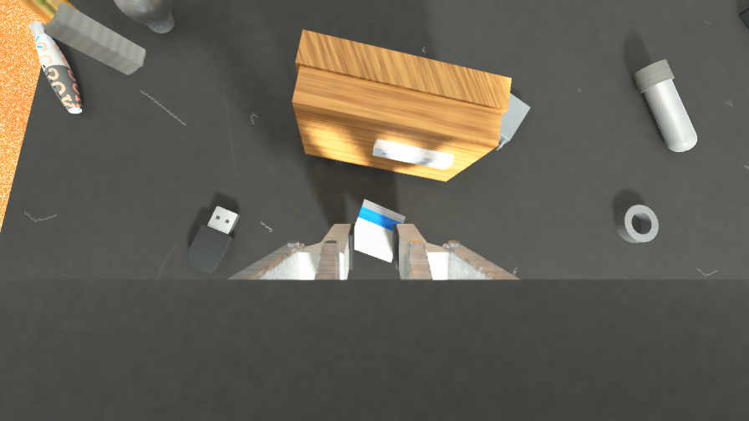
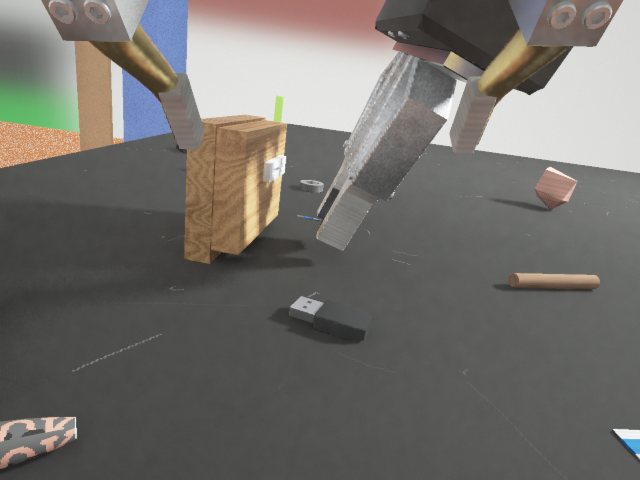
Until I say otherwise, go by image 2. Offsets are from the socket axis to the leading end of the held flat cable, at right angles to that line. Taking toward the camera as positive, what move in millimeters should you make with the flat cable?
1.3 mm
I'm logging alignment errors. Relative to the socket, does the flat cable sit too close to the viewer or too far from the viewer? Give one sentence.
It sits too far from the viewer.
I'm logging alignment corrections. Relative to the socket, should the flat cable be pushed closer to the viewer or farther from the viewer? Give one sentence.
It should be pushed closer to the viewer.
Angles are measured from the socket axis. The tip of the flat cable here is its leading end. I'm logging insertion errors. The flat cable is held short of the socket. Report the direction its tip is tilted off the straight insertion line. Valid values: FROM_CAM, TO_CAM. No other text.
FROM_CAM
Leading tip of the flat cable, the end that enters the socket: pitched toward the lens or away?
Away
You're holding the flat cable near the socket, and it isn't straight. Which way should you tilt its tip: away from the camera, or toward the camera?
toward
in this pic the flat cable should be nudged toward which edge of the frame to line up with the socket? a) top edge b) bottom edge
a
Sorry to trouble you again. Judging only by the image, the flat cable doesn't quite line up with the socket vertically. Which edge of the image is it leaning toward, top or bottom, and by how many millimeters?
Bottom, 26.6 mm
